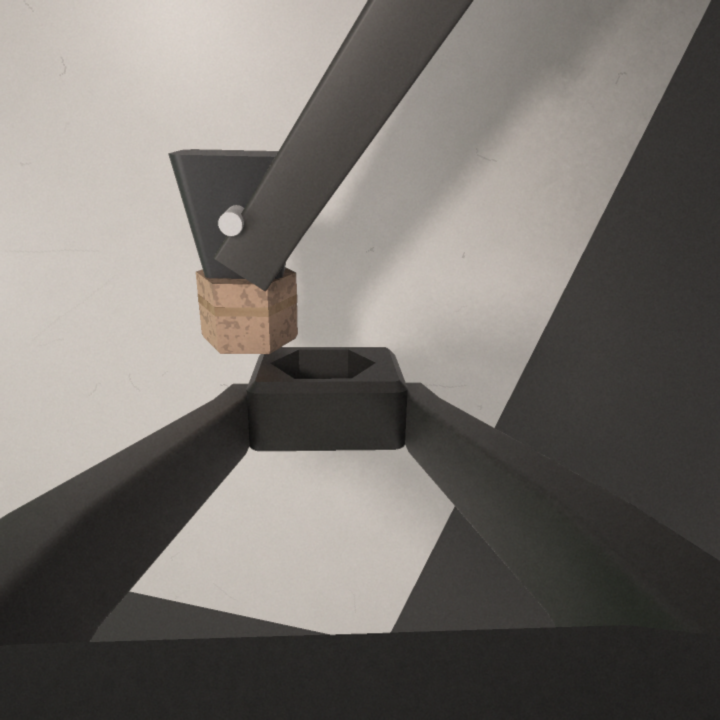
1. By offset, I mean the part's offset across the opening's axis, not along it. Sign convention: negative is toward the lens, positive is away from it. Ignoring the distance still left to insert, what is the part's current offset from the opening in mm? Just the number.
15
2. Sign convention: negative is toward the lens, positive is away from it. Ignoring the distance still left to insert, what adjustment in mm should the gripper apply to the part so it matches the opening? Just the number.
-15
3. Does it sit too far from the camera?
Yes.
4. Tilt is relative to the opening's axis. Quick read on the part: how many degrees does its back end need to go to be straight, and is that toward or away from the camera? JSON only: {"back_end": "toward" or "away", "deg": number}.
{"back_end": "away", "deg": 6}
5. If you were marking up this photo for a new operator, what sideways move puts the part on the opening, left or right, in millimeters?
Right, 22 mm
